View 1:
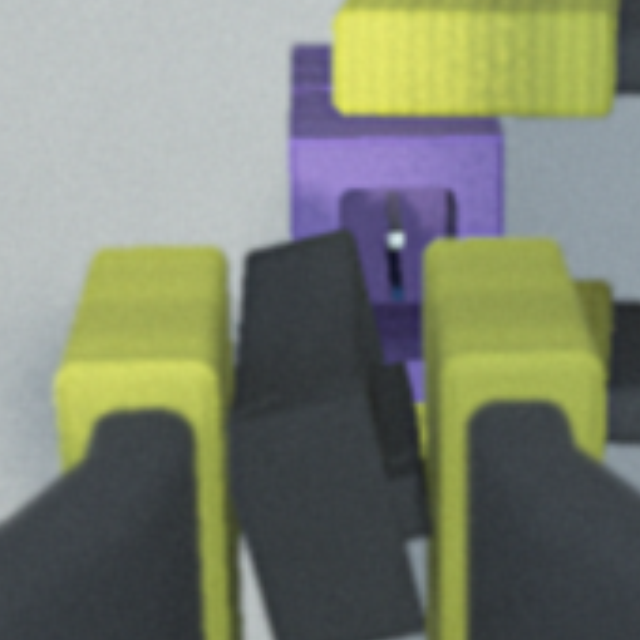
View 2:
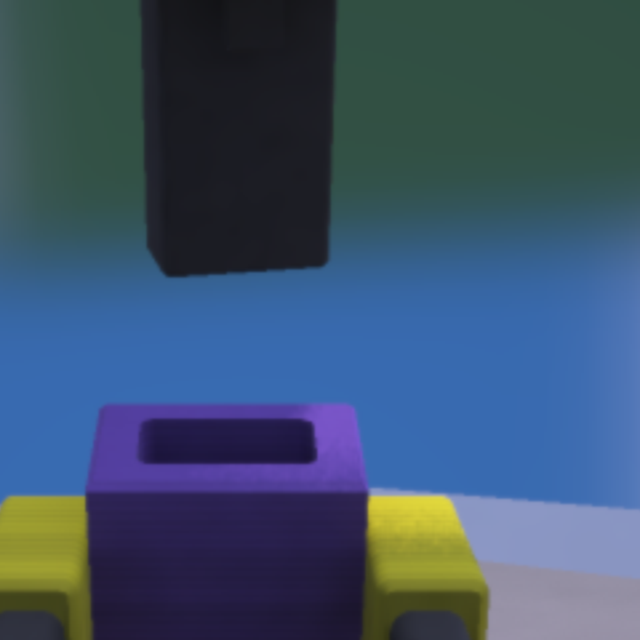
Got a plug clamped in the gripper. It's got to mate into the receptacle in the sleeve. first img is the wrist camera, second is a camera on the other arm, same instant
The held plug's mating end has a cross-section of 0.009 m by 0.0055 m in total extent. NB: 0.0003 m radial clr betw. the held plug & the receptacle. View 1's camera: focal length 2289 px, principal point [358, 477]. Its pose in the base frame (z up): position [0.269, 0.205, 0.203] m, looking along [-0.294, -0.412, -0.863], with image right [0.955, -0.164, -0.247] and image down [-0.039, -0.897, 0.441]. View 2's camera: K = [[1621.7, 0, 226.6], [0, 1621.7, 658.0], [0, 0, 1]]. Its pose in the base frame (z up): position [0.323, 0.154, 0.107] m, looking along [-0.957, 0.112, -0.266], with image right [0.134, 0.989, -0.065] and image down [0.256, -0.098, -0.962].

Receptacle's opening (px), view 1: [398, 276]
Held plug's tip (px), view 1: [318, 323]
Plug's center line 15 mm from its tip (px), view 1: [320, 438]
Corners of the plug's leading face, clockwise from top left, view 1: [241, 250], [352, 224], [394, 394], [286, 419]
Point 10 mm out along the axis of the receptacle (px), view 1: [405, 339]
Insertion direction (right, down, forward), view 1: [-0.02, -0.39, 0.92]
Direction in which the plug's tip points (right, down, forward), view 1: [-0.02, -0.39, 0.92]
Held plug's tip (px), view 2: [236, 258]
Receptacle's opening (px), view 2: [227, 440]
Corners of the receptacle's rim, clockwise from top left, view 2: [140, 418], [313, 418], [318, 464], [135, 464]
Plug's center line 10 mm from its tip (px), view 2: [237, 63]
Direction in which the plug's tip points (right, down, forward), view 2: [0.00, 0.86, 0.52]
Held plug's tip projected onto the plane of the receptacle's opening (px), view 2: [235, 411]
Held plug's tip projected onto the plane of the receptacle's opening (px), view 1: [318, 268]
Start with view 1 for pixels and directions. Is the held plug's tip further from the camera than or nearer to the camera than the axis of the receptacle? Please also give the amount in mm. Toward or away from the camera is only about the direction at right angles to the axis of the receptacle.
0.7 mm nearer
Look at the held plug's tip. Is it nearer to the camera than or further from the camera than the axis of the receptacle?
Nearer
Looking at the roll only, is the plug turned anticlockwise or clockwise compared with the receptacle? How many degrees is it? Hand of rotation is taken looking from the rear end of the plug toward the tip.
12° anticlockwise
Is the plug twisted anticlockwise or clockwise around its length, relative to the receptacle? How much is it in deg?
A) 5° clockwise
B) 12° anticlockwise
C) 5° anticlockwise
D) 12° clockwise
B
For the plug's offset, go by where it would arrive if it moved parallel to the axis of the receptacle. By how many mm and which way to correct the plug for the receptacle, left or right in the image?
4.2 mm right
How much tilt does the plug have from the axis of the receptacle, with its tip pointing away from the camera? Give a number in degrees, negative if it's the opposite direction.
0
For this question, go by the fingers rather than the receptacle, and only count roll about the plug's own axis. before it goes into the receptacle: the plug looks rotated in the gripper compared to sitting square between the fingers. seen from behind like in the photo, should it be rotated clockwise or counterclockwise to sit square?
clockwise
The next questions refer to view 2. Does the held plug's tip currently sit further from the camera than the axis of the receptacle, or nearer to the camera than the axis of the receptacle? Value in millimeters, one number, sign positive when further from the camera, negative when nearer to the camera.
4.2
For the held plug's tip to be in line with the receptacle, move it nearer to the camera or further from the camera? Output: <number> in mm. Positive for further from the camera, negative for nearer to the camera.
-4.2
